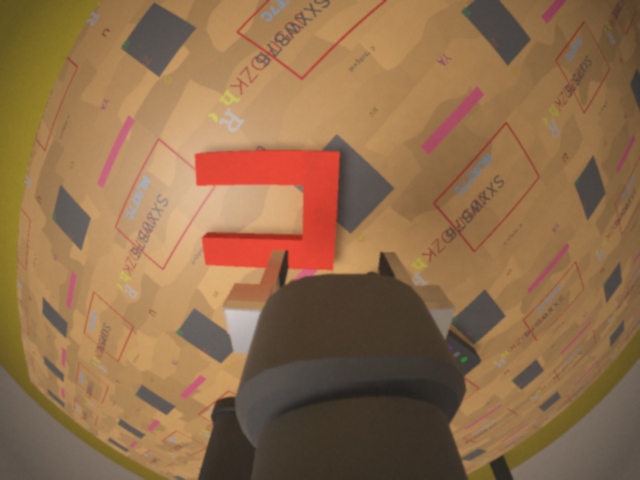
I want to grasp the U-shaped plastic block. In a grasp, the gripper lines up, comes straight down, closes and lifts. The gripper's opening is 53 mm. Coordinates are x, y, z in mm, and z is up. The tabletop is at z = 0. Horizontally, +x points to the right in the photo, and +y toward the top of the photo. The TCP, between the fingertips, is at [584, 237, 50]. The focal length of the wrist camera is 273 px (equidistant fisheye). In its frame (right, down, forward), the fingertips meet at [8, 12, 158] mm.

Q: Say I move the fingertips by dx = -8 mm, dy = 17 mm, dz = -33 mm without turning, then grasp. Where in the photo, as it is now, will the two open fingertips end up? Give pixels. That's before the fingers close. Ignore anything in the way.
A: [280, 215] and [359, 217]

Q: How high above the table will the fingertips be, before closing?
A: 17 mm

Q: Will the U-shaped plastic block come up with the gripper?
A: No.

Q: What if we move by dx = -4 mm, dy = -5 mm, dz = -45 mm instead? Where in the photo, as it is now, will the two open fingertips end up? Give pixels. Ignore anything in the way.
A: [290, 238] and [361, 240]

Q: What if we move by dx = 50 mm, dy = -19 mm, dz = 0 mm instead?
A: [371, 286] and [447, 284]
